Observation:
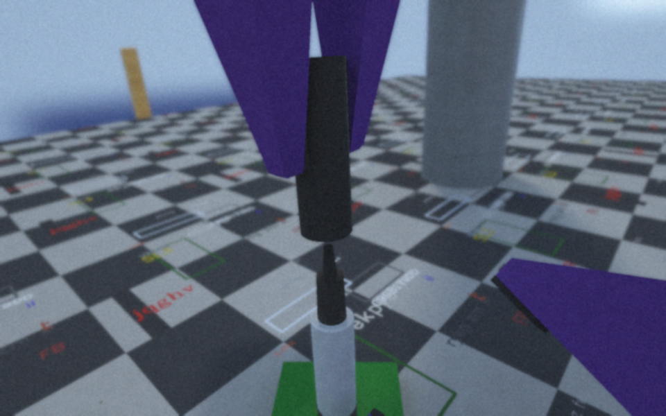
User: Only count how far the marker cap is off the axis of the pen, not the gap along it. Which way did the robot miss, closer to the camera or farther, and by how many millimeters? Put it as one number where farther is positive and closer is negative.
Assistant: -2.7 mm

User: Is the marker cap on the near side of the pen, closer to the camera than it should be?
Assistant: Yes

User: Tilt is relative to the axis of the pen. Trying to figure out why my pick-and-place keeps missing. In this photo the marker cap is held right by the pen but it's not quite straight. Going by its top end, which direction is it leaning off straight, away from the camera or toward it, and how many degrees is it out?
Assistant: Away from the camera, 3°

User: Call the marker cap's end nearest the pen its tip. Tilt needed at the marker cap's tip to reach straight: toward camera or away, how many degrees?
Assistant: Away, 3°
